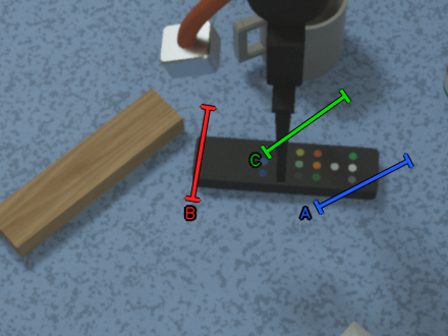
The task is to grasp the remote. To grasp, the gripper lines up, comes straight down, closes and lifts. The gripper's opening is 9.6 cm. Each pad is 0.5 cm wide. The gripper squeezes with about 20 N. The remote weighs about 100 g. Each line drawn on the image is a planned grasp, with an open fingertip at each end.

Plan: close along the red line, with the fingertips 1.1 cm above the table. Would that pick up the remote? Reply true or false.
true
